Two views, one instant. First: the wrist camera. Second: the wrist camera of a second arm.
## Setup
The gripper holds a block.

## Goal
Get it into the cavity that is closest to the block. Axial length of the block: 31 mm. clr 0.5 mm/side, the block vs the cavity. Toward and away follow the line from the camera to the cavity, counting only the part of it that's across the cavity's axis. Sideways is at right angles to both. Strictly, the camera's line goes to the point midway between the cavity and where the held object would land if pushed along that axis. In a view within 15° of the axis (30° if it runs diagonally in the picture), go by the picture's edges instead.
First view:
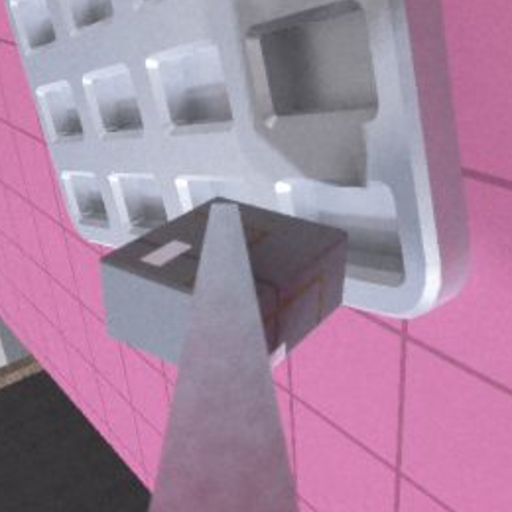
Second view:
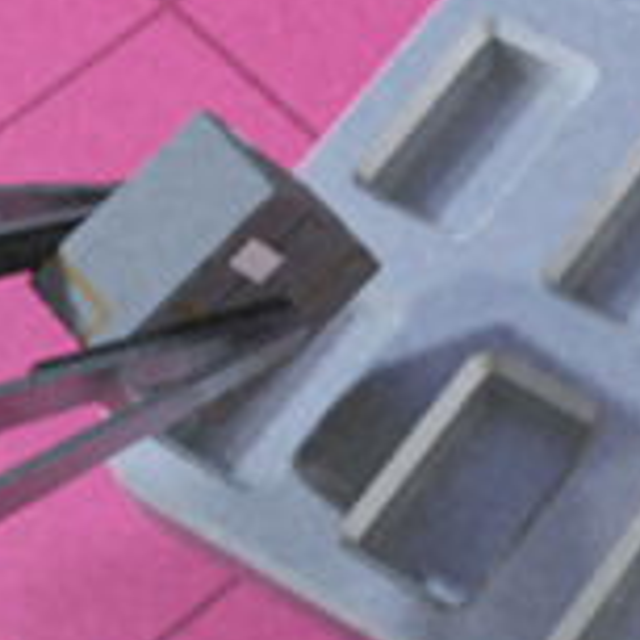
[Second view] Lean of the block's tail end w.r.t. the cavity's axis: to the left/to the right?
Left

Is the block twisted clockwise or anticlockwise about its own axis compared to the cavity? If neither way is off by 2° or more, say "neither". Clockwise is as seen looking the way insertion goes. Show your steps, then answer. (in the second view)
Across its leading end, its midline runs from (188, 386) to (344, 231)
Matched to the cavity, that would run from (210, 404) to (322, 213)
So it's rolled about 17° clockwise
Answer: Clockwise

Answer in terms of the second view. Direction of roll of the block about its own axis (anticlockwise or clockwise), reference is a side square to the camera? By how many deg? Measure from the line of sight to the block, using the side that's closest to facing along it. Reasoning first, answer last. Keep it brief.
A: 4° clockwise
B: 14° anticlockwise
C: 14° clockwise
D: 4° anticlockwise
Across its leading end, its midline runs from (188, 386) to (344, 231)
Square to the camera, that would run from (206, 401) to (326, 216)
So it's rolled about 14° clockwise
Answer: C

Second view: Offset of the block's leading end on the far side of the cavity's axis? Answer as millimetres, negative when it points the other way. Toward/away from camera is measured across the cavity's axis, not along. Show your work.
The second view: leading end at (266, 308), cavity at (277, 367)
The first view: leading end at (278, 248), cavity at (335, 229)
Let g be the gap along the axis, d the offset away from the second view's camera, and s the offset to the right in the second view
s ≈ 1.2 mm
In the second view it looks 7.0 mm out along the axis: 0.53 g + 0.85 d = 7.0
In the first view it looks 10.7 mm out along the axis: 0.79 g + 0.51 d + 0.35 s = 10.7
Solving: g = 12.9 mm, d = 0.2 mm
Answer: 0.2

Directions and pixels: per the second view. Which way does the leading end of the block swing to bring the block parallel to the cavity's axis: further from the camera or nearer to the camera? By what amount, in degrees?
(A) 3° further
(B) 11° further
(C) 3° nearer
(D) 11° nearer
D

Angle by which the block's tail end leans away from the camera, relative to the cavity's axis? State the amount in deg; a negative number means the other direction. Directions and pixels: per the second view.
-11
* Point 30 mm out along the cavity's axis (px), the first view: (204, 285)
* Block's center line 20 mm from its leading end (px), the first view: (212, 293)
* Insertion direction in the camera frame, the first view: [0.81, -0.35, 0.47]
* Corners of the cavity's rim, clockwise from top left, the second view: (296, 255), (397, 310), (257, 484), (156, 425)
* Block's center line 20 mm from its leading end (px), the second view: (195, 263)
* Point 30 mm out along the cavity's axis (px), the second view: (227, 235)
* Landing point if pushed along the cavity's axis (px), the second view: (287, 363)
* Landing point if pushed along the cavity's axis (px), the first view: (331, 225)

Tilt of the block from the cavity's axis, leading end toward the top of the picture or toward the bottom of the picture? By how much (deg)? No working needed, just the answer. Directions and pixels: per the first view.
7° up

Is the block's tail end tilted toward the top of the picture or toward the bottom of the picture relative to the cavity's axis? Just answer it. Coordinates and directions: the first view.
Down

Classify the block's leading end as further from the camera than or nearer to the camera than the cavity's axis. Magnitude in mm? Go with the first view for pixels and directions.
0.8 mm further

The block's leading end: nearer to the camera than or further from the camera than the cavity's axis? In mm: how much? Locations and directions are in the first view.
0.8 mm further
